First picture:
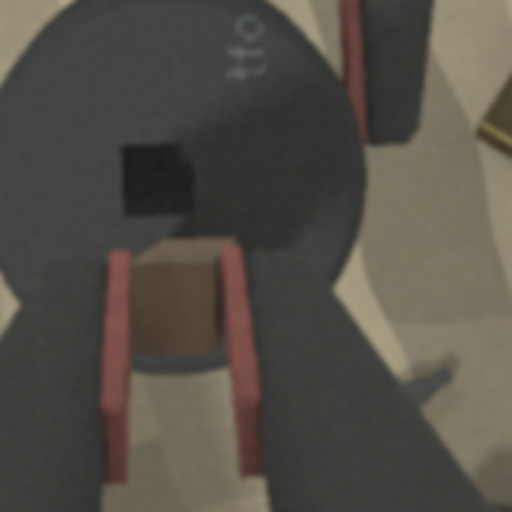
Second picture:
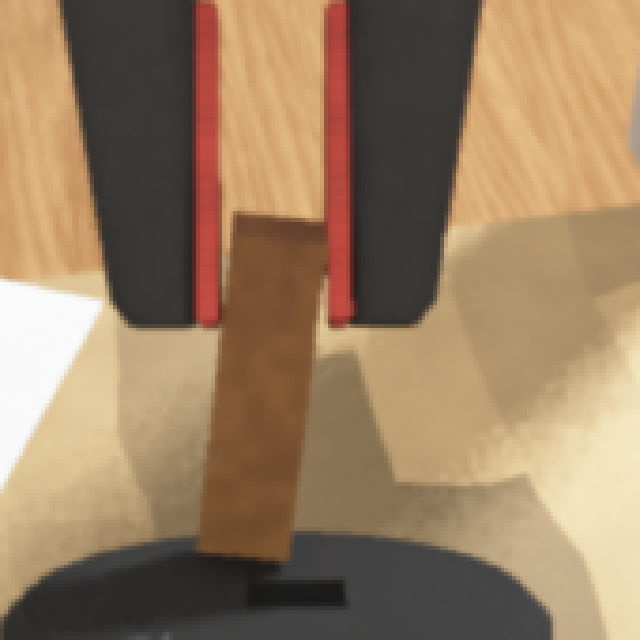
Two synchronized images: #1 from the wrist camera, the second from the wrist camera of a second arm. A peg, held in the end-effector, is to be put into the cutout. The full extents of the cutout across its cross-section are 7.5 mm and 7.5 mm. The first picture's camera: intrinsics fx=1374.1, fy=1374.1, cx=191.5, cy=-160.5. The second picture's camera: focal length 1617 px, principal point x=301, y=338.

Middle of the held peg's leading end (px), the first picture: x=201, y=276
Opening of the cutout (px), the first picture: x=158, y=179
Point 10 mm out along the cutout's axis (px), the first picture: x=157, y=203
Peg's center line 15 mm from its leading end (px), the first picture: x=185, y=293
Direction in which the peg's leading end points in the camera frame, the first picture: [0.10, 0.21, 0.97]
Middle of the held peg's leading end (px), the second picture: x=243, y=536
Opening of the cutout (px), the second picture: x=295, y=593
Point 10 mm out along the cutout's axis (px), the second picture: x=294, y=461
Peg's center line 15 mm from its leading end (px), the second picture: x=264, y=360
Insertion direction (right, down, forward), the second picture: [0.00, 0.99, 0.13]
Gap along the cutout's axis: 1.9 mm
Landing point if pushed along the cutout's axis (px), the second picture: x=243, y=560
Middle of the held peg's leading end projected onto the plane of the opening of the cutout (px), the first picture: x=200, y=270

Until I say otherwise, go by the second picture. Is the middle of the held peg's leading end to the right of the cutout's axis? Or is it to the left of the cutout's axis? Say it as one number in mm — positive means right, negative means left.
-4.0

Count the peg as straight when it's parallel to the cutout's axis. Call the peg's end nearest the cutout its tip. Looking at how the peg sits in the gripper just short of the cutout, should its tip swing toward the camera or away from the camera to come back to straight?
Its tip should swing 10.9° toward the camera.

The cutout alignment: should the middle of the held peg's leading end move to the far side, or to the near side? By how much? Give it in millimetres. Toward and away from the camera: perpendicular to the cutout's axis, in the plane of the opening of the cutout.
9.5 mm to the near side

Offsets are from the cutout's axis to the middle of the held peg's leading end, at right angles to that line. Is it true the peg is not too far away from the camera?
No

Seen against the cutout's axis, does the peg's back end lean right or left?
Right

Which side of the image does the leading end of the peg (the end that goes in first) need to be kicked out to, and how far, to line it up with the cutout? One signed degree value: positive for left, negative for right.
-6.8°

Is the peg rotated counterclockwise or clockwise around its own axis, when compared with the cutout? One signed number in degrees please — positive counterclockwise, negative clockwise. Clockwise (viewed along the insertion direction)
0.0

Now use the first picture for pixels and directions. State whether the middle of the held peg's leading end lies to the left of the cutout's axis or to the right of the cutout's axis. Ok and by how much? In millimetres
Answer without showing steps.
4.4 mm right

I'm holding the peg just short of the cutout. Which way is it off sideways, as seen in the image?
Right.
